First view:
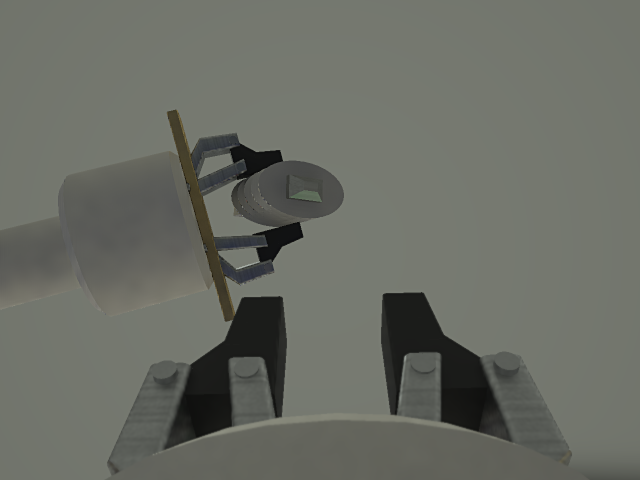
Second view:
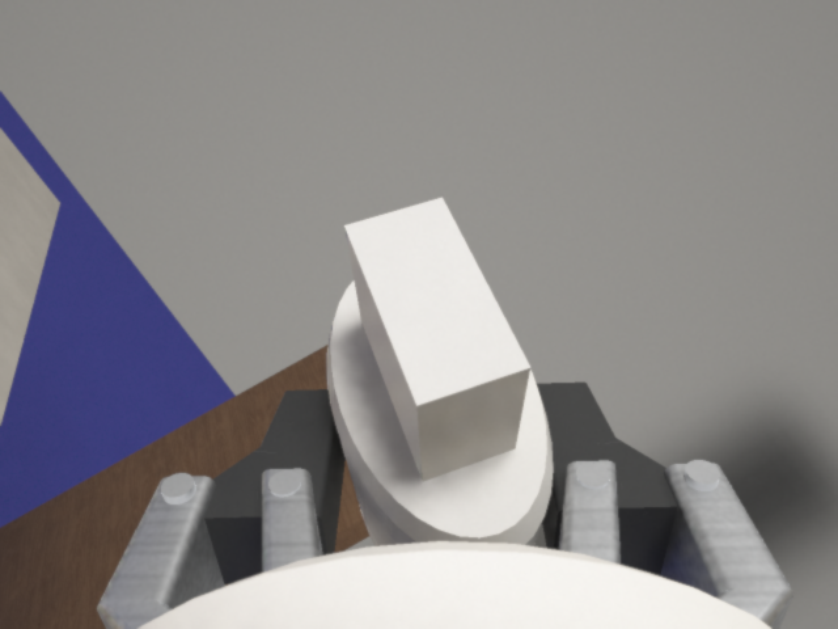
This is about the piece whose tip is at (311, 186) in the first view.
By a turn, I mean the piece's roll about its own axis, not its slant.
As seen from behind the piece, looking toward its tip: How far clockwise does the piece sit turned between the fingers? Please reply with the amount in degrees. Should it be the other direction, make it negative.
-19
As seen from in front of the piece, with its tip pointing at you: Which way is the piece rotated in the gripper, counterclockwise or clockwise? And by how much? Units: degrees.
19 degrees clockwise
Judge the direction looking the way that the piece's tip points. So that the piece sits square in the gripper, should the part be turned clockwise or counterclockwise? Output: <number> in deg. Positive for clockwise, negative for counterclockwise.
19
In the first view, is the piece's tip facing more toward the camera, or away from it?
toward
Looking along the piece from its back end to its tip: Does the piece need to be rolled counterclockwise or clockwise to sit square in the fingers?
clockwise
